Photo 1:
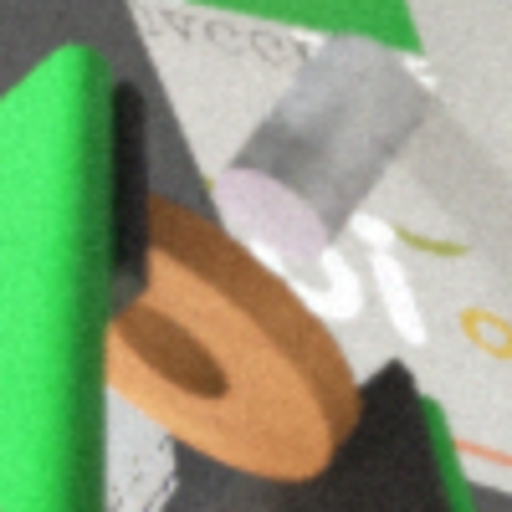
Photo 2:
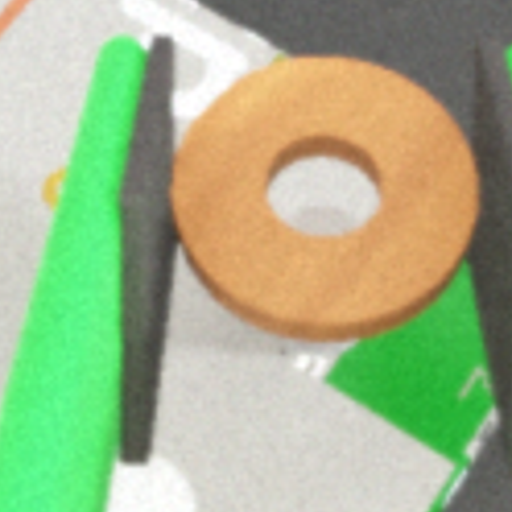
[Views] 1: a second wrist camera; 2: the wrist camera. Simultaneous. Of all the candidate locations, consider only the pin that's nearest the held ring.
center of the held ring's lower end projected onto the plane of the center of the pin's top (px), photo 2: (320, 250)
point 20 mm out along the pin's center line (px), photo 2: (327, 153)
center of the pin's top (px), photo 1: (271, 215)
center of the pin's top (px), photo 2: (321, 251)

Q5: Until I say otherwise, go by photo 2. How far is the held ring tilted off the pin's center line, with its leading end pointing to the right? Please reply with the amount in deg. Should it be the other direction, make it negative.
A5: 0
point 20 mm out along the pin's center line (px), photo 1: (118, 416)

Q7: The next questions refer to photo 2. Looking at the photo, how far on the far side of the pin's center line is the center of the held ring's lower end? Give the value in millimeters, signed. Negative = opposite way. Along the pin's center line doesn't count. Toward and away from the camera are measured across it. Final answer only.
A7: 0.1
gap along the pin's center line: 9.4 mm

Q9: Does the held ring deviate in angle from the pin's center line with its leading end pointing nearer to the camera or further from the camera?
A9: nearer

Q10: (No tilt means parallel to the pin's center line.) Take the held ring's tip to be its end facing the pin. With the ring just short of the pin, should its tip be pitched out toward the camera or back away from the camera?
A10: Back away from the camera
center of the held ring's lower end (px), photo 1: (202, 308)
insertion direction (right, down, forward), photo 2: [0.05, 0.53, 0.85]
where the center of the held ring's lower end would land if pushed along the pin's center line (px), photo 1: (271, 216)
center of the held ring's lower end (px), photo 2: (322, 207)

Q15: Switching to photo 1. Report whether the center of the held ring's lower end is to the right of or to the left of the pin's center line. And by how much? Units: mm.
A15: right, 0.1 mm
